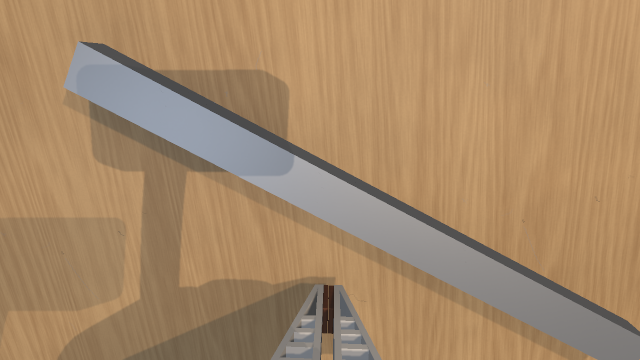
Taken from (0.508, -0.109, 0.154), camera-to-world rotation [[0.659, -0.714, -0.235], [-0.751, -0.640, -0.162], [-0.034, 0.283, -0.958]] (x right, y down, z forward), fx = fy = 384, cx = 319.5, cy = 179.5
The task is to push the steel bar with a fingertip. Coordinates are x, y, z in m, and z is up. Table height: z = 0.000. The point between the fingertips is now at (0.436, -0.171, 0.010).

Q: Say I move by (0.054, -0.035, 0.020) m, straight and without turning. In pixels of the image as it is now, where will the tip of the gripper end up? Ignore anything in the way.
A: (499, 291)

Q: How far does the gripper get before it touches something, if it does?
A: All the way
